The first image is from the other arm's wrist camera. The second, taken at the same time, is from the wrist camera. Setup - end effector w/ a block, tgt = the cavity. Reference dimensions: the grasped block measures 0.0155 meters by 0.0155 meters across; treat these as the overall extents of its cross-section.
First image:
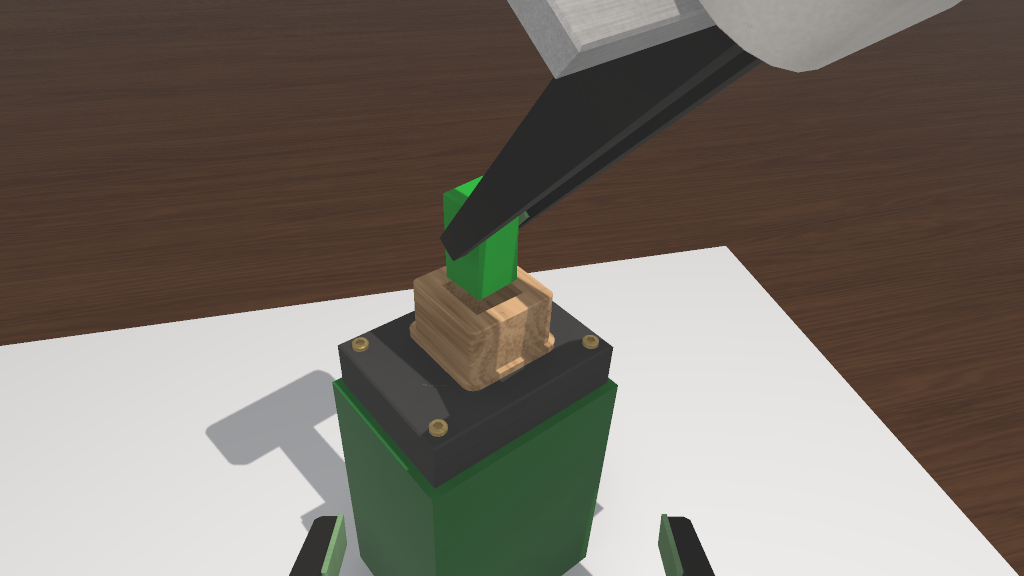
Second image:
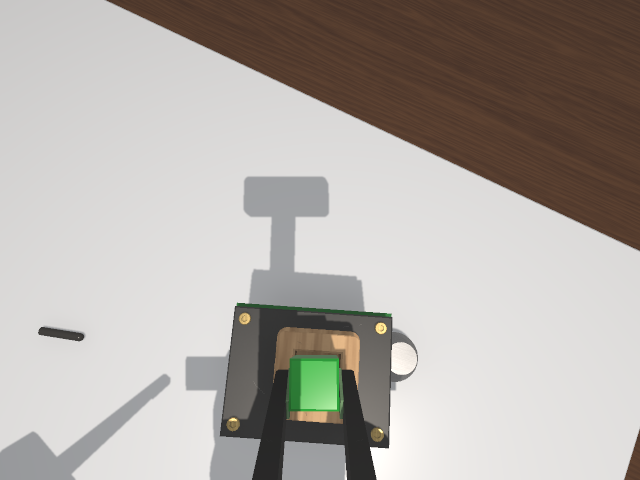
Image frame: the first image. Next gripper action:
Twist the block 3.8° clockwise, as seen from its back end. Then slide it straight in.
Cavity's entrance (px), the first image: (482, 286)
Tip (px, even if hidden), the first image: (481, 280)
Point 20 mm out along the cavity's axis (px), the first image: (483, 234)
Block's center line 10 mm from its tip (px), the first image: (481, 254)
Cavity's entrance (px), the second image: (316, 376)
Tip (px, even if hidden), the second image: (316, 375)
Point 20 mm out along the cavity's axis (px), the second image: (316, 382)
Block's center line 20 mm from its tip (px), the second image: (315, 381)
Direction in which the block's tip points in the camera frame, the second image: [0.01, 0.24, 0.97]
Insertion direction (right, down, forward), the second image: [-0.01, 0.23, 0.97]
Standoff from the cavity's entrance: 2 mm
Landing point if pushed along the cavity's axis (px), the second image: (316, 375)
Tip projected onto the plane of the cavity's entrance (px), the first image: (481, 286)
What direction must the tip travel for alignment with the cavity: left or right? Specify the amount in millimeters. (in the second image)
0 mm
